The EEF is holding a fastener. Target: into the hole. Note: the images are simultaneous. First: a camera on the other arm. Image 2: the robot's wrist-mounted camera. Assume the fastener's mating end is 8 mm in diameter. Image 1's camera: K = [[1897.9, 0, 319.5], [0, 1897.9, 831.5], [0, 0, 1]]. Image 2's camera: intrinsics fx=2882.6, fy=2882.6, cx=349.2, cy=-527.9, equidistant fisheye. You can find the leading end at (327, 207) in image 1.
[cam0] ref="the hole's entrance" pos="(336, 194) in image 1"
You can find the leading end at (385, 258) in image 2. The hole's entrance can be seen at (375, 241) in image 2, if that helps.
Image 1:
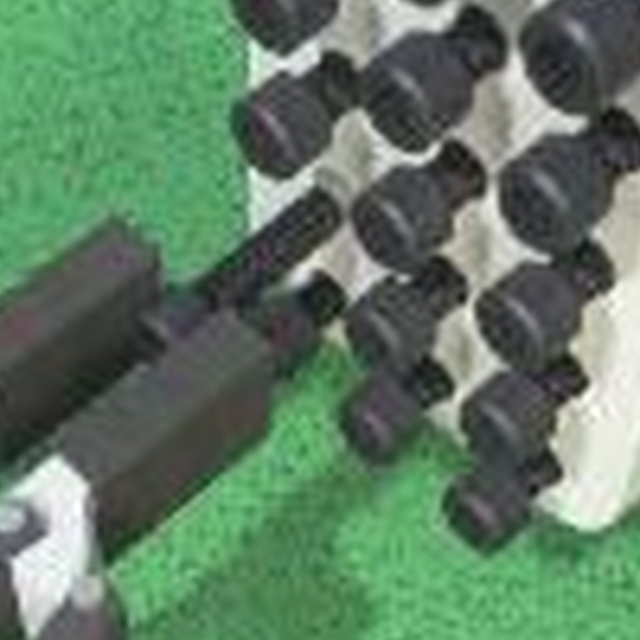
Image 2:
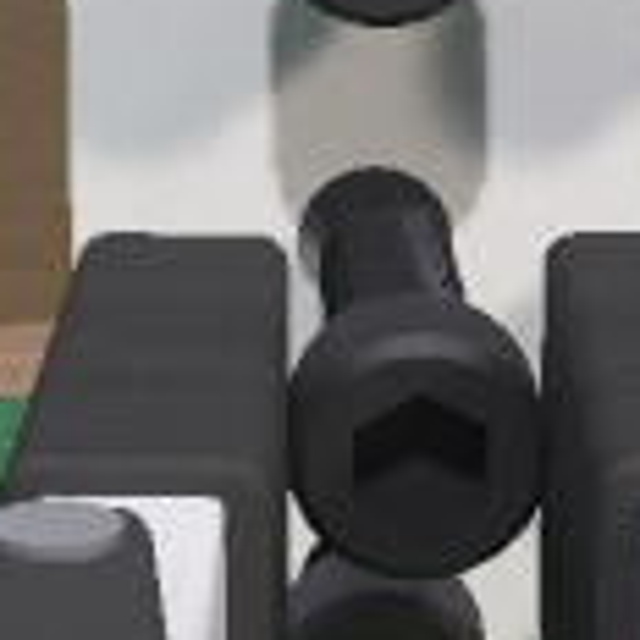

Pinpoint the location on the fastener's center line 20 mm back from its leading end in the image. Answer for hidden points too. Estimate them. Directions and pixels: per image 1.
(233, 284)
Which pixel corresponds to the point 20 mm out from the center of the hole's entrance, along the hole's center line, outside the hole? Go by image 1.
(240, 270)
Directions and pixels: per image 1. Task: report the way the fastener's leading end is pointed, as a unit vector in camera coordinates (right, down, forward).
[0.68, -0.66, 0.32]
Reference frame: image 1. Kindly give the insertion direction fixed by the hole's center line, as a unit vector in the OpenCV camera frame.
[0.69, -0.65, 0.31]
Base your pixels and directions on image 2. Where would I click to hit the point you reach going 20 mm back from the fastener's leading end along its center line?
(403, 360)
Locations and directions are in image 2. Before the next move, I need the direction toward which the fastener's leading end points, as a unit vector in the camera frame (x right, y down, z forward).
[-0.03, 0.00, 1.00]
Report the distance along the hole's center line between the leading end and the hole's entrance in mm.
2 mm
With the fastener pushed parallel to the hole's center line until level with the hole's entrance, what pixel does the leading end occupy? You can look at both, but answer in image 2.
(384, 247)
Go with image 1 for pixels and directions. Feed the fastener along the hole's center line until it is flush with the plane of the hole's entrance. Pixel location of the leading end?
(338, 198)
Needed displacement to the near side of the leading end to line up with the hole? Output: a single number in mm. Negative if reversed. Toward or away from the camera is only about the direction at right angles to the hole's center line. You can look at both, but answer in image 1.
0
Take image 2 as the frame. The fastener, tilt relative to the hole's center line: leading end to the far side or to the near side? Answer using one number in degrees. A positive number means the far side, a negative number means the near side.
0
